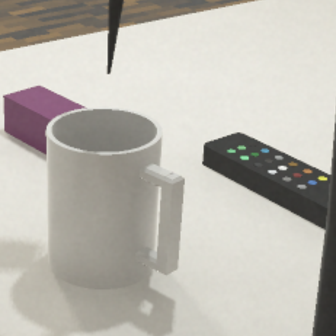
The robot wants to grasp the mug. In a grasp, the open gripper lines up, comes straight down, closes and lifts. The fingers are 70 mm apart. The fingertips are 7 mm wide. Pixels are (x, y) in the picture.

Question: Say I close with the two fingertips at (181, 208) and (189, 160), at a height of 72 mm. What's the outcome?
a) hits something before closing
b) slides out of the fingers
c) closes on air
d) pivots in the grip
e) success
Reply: b
